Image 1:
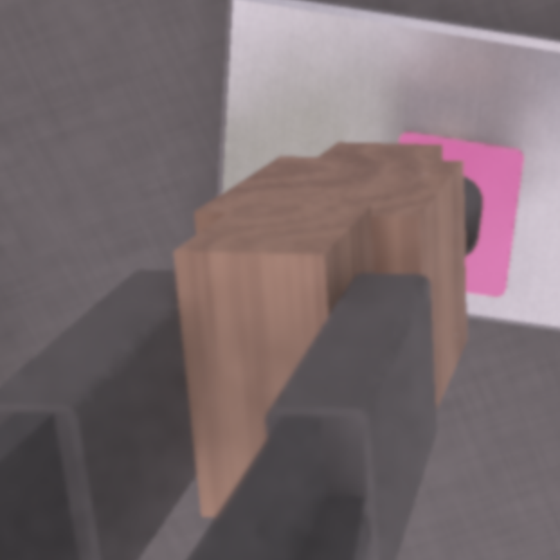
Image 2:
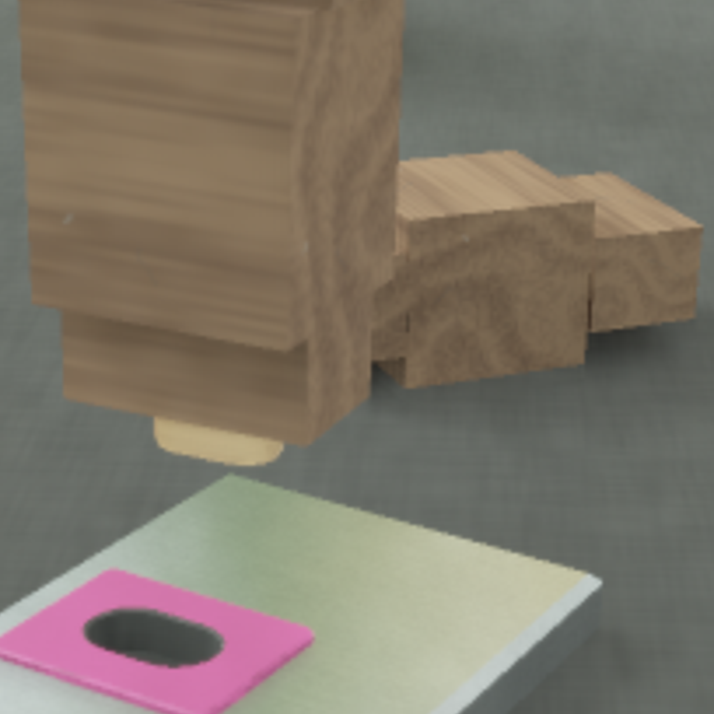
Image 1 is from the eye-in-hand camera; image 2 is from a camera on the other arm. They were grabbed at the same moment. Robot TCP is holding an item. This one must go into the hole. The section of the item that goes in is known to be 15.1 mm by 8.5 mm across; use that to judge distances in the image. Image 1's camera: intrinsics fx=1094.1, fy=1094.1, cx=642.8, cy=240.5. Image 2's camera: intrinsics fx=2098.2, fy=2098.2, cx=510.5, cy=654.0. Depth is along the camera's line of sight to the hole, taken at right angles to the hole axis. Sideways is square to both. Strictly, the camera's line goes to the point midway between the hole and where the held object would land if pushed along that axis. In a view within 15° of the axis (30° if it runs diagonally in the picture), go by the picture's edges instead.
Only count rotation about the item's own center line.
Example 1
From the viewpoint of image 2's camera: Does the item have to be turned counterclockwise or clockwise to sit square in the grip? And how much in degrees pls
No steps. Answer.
0 degrees
